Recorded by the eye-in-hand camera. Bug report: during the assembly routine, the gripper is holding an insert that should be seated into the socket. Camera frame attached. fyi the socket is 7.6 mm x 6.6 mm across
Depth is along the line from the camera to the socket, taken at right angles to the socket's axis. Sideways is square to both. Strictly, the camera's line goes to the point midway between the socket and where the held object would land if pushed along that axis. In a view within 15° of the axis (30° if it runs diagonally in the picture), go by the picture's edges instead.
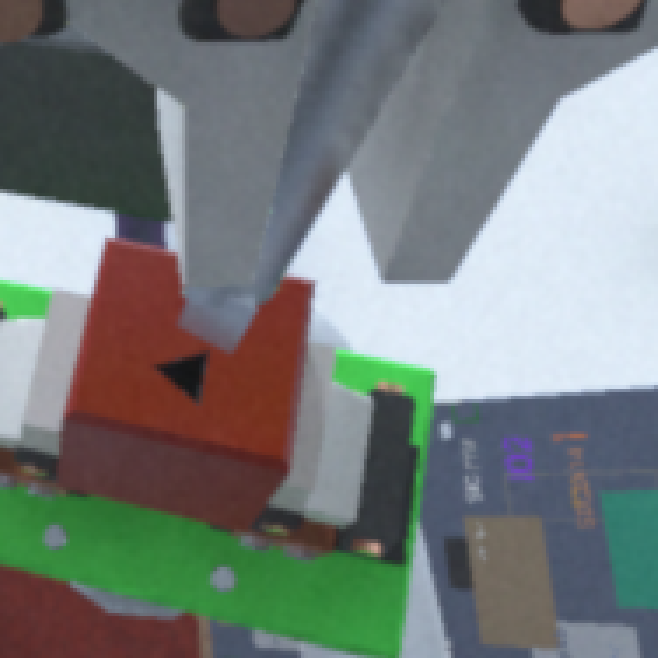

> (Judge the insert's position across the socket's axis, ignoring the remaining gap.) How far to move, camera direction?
2 mm away from the camera.

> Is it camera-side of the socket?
Yes.

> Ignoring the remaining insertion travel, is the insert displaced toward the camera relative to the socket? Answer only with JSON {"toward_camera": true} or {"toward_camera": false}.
{"toward_camera": true}

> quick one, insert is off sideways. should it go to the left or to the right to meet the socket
to the left

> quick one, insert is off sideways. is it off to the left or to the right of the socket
to the right

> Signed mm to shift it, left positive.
1 mm

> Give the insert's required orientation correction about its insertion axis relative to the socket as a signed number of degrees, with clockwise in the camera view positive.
15°

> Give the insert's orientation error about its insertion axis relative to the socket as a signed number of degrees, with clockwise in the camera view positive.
-15°

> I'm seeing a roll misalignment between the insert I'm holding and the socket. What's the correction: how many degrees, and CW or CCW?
15° CW

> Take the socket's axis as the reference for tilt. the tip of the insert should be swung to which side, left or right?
right

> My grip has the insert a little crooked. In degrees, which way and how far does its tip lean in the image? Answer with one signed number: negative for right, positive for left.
3°

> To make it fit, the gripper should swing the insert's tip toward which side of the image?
Right
